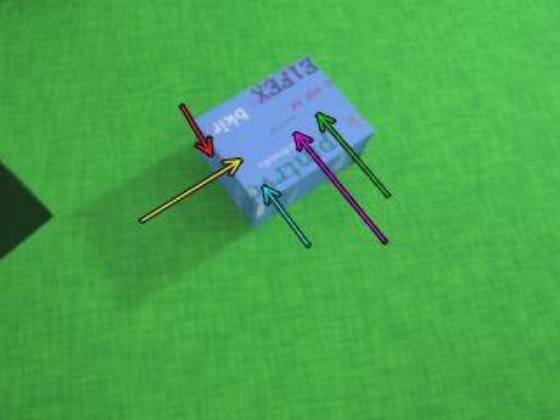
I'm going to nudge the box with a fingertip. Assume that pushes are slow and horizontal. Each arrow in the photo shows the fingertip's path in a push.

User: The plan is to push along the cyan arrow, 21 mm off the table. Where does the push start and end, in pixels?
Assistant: From (308, 245) to (264, 187)

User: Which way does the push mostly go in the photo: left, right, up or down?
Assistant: up

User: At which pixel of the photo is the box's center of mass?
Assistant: (280, 141)

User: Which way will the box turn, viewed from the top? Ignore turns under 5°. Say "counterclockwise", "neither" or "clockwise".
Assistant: clockwise
